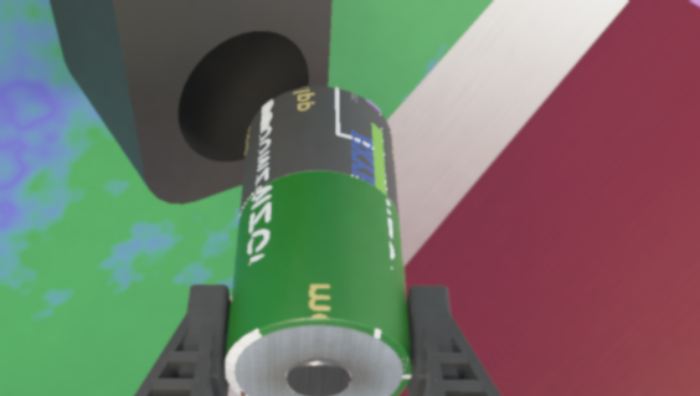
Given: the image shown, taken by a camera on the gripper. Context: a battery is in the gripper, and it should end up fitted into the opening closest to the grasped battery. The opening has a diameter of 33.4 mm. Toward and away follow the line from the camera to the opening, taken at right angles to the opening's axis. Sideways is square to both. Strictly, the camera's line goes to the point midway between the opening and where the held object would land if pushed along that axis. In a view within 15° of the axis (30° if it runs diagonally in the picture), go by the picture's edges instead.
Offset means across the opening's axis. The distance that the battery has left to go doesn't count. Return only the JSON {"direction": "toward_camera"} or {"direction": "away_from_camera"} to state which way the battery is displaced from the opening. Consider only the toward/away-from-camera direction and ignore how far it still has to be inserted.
{"direction": "away_from_camera"}
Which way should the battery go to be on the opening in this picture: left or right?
left
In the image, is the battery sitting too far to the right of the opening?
Yes
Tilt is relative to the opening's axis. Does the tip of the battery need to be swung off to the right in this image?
No.
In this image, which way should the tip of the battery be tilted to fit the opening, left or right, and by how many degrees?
Left, 27 degrees
